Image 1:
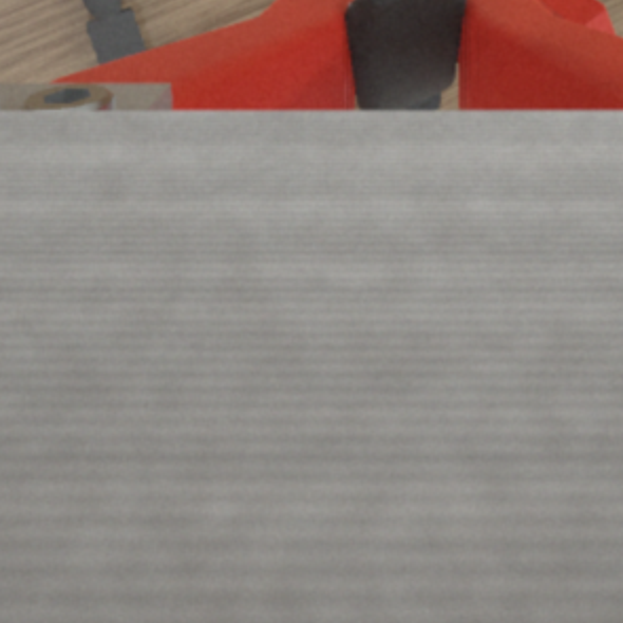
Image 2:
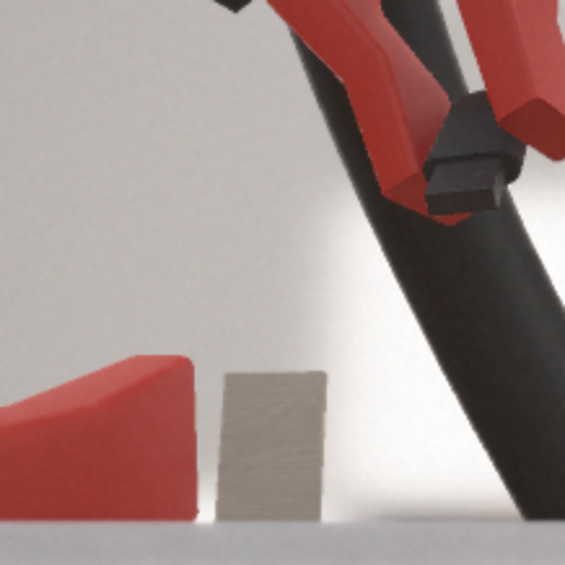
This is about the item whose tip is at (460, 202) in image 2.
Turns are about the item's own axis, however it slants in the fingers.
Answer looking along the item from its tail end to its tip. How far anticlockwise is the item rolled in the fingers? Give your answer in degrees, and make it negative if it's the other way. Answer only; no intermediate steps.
25

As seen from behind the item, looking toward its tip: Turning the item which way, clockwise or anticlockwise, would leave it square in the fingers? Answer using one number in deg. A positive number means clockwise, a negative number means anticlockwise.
25
